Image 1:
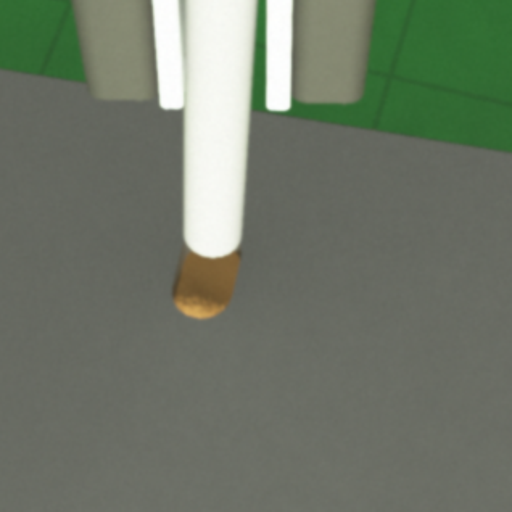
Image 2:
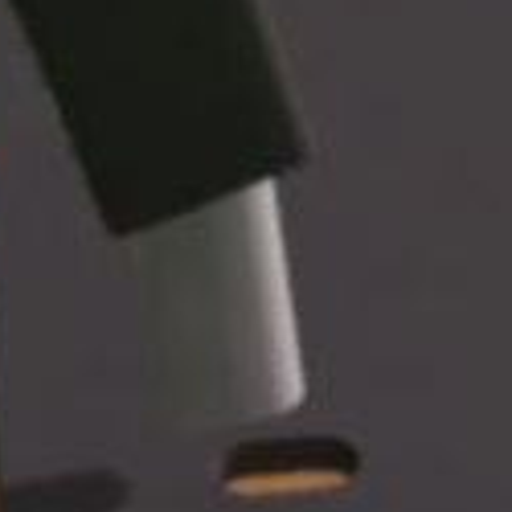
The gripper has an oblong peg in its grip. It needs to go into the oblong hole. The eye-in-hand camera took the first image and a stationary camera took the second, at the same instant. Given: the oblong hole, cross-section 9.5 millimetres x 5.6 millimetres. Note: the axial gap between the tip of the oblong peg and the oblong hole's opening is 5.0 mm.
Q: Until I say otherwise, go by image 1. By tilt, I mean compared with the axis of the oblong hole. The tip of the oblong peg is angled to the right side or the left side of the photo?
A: It is angled to the left side.
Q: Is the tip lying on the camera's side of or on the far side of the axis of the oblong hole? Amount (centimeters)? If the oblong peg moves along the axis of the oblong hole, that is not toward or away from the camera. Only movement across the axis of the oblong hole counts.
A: Far side, 0.30 cm
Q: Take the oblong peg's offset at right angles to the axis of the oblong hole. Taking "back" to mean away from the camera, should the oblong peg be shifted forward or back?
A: forward
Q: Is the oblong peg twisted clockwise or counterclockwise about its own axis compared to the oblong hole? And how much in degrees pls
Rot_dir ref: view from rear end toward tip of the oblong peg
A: Counterclockwise, 9.9°
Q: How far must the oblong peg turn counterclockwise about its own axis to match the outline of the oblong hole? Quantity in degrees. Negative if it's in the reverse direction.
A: -9.9
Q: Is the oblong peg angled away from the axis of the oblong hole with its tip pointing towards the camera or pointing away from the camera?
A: Towards
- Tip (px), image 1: (213, 213)
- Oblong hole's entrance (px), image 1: (206, 271)
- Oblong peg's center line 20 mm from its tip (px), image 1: (219, 59)
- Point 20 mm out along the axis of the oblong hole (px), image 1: (196, 146)
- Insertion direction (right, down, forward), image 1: [0.00, 0.35, 0.94]
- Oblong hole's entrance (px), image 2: (285, 464)
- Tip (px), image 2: (231, 402)
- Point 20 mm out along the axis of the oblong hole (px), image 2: (270, 202)
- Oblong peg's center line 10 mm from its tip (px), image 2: (211, 269)
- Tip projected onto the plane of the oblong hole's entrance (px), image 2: (235, 466)
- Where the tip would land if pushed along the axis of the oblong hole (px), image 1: (215, 242)
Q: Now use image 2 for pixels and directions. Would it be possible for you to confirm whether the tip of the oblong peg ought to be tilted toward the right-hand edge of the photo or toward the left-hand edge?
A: It ought to be tilted toward the left-hand edge.
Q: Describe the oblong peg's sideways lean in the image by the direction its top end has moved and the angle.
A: Left, 4.4°
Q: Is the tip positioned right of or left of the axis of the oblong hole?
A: Left
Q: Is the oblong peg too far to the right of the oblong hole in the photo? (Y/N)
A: N
